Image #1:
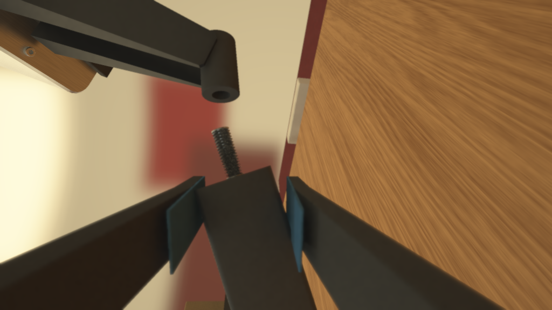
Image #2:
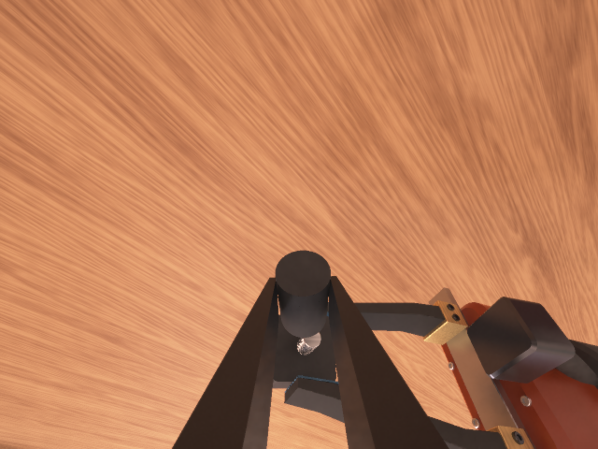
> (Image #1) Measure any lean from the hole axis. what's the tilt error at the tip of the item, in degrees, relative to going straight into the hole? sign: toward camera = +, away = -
+7°
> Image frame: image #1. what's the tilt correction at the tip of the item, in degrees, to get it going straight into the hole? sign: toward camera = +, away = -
-7°
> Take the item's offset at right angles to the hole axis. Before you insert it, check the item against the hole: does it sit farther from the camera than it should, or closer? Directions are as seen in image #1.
Closer
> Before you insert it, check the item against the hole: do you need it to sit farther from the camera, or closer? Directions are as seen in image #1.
Farther
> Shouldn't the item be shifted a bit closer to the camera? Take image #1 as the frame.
No
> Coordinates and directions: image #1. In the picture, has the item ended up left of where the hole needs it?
Yes
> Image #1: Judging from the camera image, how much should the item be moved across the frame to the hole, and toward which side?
1.5 mm toward the right
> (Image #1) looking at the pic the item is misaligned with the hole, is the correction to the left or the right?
to the right
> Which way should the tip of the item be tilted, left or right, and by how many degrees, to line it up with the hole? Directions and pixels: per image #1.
Right, 13 degrees
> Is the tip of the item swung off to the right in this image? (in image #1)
No.
